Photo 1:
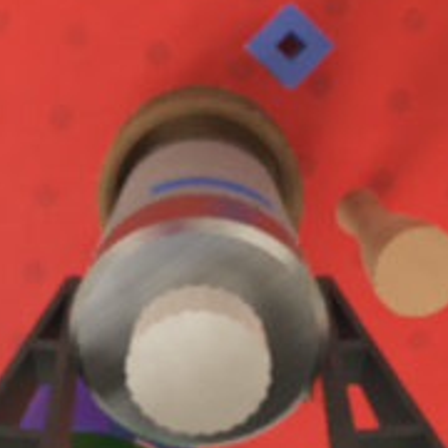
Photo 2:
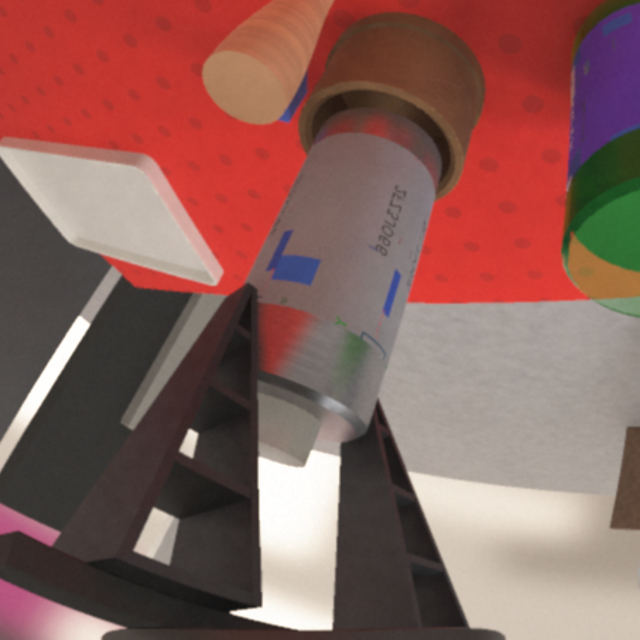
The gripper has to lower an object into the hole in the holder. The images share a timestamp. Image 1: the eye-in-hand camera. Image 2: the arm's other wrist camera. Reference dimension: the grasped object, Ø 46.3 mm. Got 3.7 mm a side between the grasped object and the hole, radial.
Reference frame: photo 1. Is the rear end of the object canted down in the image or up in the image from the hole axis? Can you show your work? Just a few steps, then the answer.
Leading end at [200, 207]
50 mm back along its center line: [199, 259]
If it were straight, that would be at [200, 250]
The difference has a component of 9.0 px down in the image
At about 4.03 px/mm, that's 9.0 / 4.03 = 2.2 mm
Its rear end leans asin(2.2 / 50) = 3° that way, so its leading end points up in the image
Final answer: Down
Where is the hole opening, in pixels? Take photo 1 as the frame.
[200, 201]
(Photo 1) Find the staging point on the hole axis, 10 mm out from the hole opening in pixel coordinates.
[200, 208]
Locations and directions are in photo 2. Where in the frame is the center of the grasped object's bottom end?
[379, 154]
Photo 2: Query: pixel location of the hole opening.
[377, 151]
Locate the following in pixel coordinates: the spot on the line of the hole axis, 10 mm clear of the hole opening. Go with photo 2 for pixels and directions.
[369, 170]
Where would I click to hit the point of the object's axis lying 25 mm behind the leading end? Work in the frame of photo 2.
[360, 205]
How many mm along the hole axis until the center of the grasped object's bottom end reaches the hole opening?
2.1 mm
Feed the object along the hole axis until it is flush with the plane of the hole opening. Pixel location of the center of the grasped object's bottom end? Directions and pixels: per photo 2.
[381, 150]
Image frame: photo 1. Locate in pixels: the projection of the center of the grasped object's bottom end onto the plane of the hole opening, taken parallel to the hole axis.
[200, 206]
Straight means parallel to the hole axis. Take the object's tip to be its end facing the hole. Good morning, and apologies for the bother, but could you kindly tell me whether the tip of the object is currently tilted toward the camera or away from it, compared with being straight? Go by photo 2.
Away
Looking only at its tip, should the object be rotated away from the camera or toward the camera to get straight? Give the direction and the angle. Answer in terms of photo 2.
Toward the camera, 2°
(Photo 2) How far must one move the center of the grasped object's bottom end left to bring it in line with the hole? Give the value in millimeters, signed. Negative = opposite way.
0.9
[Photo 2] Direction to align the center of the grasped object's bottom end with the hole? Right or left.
Left
